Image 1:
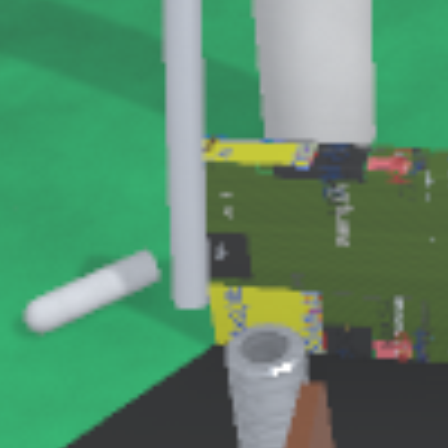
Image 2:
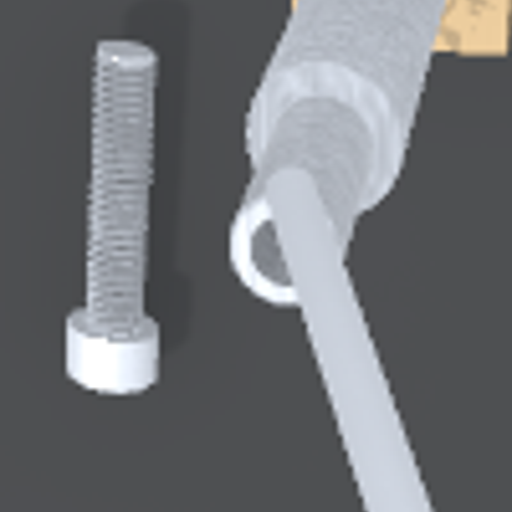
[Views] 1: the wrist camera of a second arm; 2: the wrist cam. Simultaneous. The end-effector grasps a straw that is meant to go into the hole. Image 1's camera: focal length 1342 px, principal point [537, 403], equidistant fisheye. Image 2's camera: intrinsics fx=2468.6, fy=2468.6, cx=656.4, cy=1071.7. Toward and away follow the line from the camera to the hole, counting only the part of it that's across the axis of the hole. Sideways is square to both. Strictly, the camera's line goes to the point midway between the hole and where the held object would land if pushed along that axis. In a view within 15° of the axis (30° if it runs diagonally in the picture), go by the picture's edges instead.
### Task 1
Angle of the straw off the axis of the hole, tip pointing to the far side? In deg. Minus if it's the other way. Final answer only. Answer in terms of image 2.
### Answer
-1
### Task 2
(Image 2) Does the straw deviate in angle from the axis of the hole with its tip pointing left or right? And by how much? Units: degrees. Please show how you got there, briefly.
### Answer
Tip at [290, 191]
50 mm back along its center line: [390, 486]
If it were straight, that would be at [209, 410]
The difference has a component of 198.3 px right
At about 13.3 px/mm, that's 198.3 / 13.3 = 14.9 mm
Its rear end leans asin(14.9 / 50) = 17° that way, so its tip points left
Final answer: left, 17°
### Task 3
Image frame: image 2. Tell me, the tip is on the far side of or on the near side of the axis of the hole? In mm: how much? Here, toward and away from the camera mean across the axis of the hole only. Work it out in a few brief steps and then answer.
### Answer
Image 2: tip at [290, 191], hole at [285, 251]
Image 1: tip at [191, 302], hole at [264, 347]
Let g be the gap along the axis, d the offset away from image 2's camera, and s the offset to the right in image 2
s ≈ -1.4 mm
In image 2 it looks -5.1 mm out along the axis: 0.36 g + 0.93 d + 0.01 s = -5.1
In image 1 it looks 7.1 mm out along the axis: 0.77 g - 0.14 d + 0.62 s = 7.1
Solving: g = 8.7 mm, d = -8.9 mm
Final answer: near side, 8.9 mm
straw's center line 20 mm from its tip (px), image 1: [185, 155]
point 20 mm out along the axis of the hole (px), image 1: [250, 226]
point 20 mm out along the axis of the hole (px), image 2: [257, 329]
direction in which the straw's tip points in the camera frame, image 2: [-0.26, -0.70, 0.67]
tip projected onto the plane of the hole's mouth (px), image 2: [301, 161]
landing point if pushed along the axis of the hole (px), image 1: [199, 353]
